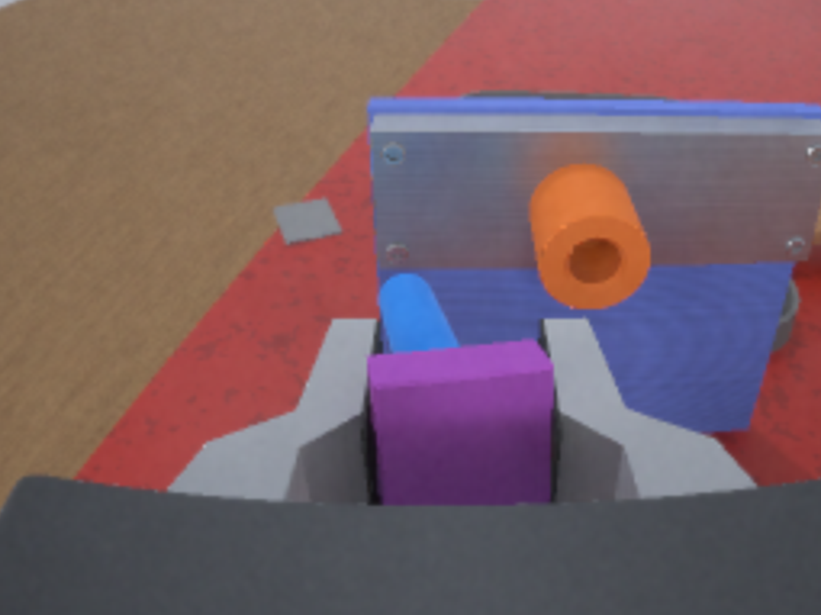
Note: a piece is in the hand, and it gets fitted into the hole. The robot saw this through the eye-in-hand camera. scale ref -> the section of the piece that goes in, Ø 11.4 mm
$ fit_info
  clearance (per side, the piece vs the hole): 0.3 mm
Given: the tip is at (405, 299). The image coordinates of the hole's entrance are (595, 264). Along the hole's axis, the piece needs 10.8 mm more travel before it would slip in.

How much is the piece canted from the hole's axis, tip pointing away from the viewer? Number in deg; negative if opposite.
16
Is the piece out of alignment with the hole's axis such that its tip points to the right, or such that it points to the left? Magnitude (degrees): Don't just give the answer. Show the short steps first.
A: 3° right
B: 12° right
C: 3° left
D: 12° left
Tip at (405, 299)
50 mm back along its center line: (448, 406)
If it were straight, that would be at (389, 482)
The difference has a component of 70.7 px to the right
At about 6.54 px/mm, that's 70.7 / 6.54 = 10.8 mm
Its tail end leans asin(10.8 / 50) = 12° that way, so its tip points to the left
Answer: D
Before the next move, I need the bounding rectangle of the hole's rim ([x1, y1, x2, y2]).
[569, 242, 621, 286]
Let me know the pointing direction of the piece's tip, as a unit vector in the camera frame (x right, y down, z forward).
[-0.25, -0.15, 0.96]
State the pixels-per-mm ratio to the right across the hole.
4.5
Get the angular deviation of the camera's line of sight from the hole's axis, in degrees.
35°
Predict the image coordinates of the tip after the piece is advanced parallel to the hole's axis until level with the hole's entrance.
(408, 270)
